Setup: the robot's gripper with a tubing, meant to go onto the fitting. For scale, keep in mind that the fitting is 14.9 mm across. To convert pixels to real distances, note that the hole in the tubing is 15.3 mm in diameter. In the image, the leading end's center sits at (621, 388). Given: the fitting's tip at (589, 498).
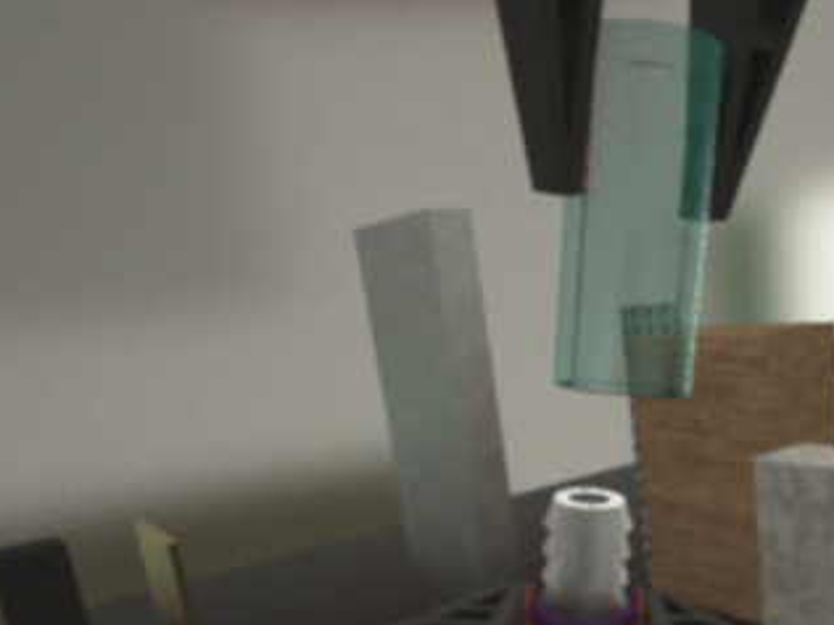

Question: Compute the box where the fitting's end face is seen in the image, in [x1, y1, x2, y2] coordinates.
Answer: [554, 489, 623, 508]
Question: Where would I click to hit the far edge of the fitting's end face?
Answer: (590, 489)
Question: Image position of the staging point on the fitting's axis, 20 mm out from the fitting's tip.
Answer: (596, 378)
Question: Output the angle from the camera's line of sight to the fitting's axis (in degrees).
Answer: 74°
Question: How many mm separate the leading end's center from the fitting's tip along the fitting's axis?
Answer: 19.6 mm
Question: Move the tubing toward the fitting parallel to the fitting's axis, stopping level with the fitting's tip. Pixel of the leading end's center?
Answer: (613, 511)
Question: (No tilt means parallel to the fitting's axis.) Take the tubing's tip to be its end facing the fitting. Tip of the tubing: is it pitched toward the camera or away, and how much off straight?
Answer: Toward, 3°
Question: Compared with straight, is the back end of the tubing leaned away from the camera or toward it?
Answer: Away from the camera
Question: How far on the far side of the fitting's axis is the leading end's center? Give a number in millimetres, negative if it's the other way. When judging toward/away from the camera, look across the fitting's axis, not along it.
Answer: -7.0
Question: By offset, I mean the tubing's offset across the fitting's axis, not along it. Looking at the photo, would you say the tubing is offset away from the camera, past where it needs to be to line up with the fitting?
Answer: No
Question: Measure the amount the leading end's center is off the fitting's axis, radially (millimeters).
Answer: 8.1 mm
